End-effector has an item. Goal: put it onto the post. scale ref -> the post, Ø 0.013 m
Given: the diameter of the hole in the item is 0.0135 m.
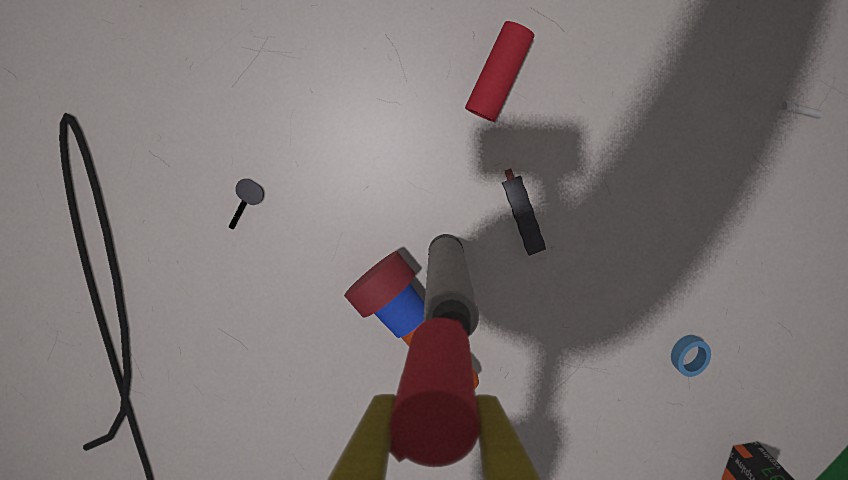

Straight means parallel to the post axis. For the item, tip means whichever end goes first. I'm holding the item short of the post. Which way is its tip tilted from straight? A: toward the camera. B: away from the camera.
B

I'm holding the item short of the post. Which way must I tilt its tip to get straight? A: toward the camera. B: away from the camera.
A
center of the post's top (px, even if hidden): (452, 336)
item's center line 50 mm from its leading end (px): (434, 427)
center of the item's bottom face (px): (440, 345)
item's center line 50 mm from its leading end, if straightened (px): (441, 443)
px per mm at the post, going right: 3.3
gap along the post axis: 7 mm

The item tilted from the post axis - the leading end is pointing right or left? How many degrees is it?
right, 1 deg
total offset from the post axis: 4 mm
